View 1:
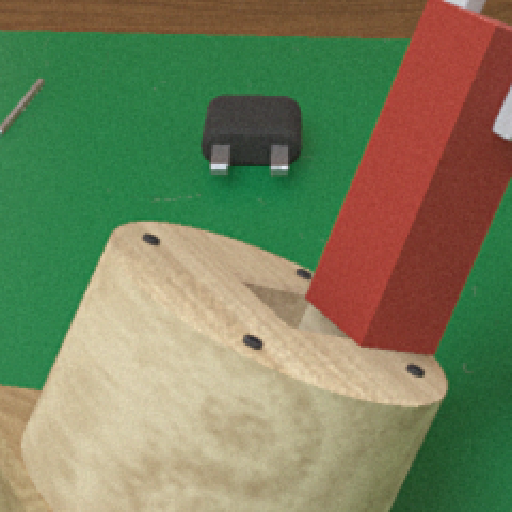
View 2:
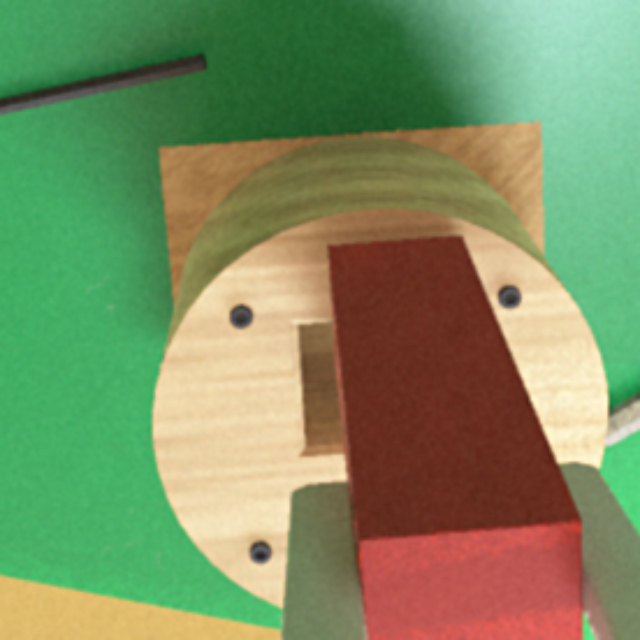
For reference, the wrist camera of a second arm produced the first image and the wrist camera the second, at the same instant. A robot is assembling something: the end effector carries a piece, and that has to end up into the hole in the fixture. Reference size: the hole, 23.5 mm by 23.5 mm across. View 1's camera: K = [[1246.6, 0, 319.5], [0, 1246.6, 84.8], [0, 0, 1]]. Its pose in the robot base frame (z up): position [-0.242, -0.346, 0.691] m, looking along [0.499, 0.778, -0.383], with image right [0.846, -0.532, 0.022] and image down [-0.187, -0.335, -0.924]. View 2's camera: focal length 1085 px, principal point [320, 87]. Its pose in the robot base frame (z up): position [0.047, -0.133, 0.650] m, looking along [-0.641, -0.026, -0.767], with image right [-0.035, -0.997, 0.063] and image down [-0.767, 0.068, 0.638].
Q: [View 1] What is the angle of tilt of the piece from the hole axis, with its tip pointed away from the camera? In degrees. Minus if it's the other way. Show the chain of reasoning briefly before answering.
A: If it were straight, the piece would be seen about 75° from end-on
It's seen about 73° from end-on
Its back end leans 75 - 73 = 2° closer to the camera, so its tip points farther from the camera
Answer: 2

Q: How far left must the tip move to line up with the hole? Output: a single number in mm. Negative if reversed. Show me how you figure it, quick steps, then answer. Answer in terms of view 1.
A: Tip at [368, 327], hole at [303, 307]
Gap along the axis ≈ 0.8 mm
Pushed straight in, it lands at [367, 330]
Its miss has a component of 67.2 px right
Scale that way ≈ 4.42 px/mm
Offset = 67.2 / 4.42 = 15.2 mm
Answer: 15.2

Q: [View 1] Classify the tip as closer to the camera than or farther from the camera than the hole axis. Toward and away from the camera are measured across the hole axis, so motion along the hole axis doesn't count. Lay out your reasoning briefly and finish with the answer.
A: View 1: tip at [368, 327], hole at [303, 307]
View 2: tip at [397, 301], hole at [368, 384]
Let g be the gap along the axis, d the offset away from view 1's camera, and s the offset to the right in view 1
s ≈ 15.2 mm
In view 1 it looks 2.3 mm out along the axis: 0.96 g + 0.27 d - 0.01 s = 2.3
In view 2 it looks -12.7 mm out along the axis: 0.47 g - 0.68 d - 0.57 s = -12.7
Solving: g = 0.7 mm, d = 6.4 mm
Answer: Farther

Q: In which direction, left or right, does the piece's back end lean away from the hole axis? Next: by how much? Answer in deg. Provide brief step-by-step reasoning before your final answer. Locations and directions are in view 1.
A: Tip at [368, 327]
50 mm back along its center line: [453, 127]
If it were straight, that would be at [461, 130]
The difference has a component of 8.6 px left
At about 4.49 px/mm, that's 8.6 / 4.49 = 1.9 mm
Its back end leans asin(1.9 / 50) = 2° that way, so its tip points right
Answer: Left, 2 deg

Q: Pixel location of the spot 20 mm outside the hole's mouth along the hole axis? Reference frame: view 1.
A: [340, 228]

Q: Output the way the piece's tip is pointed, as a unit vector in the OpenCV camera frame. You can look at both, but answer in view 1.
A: [-0.37, 0.92, 0.13]

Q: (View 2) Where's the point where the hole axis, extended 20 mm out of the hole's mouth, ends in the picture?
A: [378, 445]

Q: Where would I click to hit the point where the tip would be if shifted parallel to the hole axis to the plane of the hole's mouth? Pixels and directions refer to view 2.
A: [397, 299]

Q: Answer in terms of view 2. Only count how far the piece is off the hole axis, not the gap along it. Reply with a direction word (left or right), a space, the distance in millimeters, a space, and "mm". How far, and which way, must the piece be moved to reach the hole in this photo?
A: left 8.1 mm

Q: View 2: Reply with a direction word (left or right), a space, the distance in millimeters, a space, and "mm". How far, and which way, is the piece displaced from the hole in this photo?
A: right 8.1 mm
